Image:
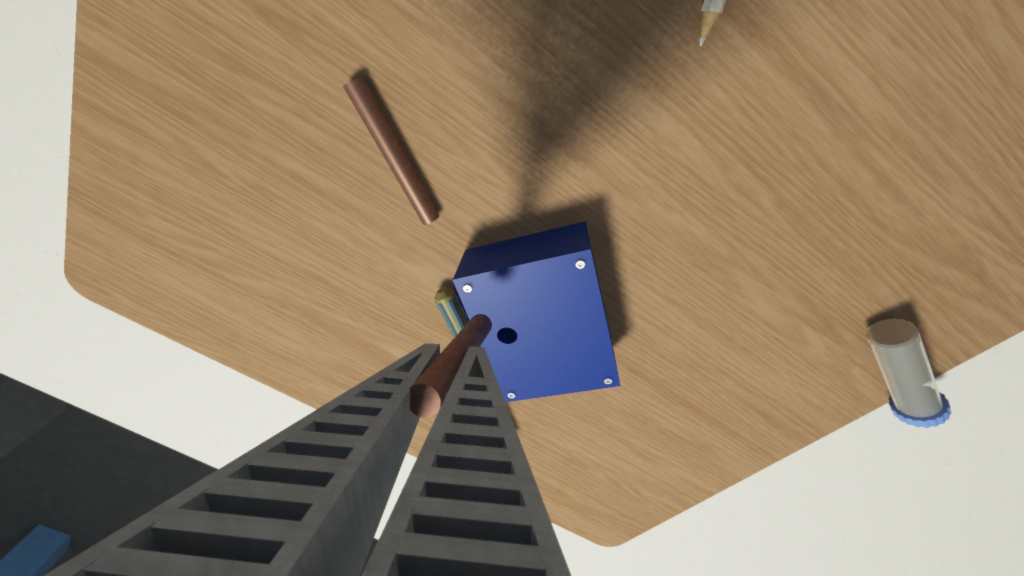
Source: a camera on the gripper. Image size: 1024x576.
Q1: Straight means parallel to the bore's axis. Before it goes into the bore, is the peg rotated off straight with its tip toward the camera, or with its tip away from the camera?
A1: It's rotated with its tip away from the camera.

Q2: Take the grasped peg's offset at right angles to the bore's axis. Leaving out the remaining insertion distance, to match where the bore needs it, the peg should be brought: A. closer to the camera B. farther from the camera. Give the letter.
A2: B

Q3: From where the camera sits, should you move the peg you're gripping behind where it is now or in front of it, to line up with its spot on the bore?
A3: Behind

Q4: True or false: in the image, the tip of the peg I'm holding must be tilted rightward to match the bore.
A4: False

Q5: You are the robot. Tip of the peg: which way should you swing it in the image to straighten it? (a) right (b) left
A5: b

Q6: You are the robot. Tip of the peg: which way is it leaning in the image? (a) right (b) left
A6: a

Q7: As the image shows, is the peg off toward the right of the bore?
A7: No

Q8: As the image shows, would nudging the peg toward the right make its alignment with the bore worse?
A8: No
